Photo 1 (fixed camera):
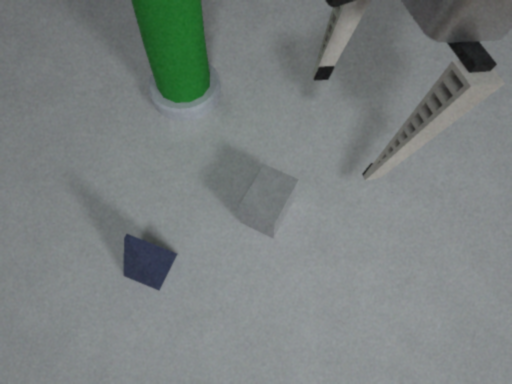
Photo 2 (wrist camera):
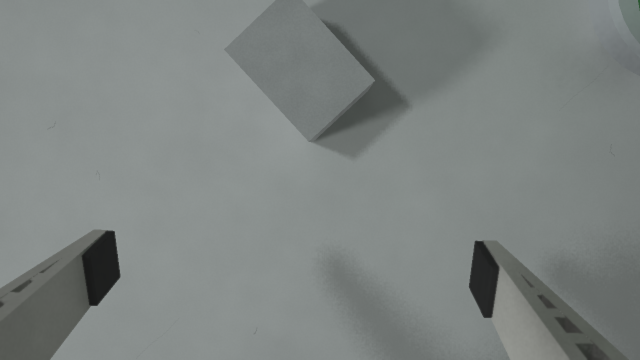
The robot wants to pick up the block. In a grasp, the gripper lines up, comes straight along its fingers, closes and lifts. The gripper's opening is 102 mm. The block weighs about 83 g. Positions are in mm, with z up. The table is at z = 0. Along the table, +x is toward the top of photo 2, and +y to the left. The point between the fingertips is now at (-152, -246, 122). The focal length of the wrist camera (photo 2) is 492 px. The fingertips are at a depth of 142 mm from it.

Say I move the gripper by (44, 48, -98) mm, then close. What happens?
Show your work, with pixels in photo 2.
Open fingertips: (105, 119) and (315, 124)
Their height above the table: 24 mm
Way in: a finger hits the block at (315, 135).
Answer: A finger hits the block on the way in.
